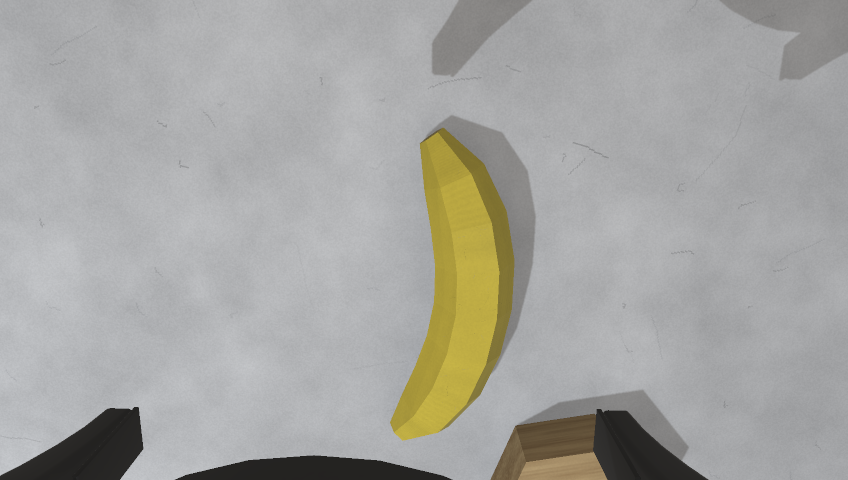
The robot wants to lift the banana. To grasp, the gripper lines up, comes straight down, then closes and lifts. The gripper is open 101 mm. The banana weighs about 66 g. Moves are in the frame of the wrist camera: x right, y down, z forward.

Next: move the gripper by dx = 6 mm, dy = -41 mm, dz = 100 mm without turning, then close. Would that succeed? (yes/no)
no
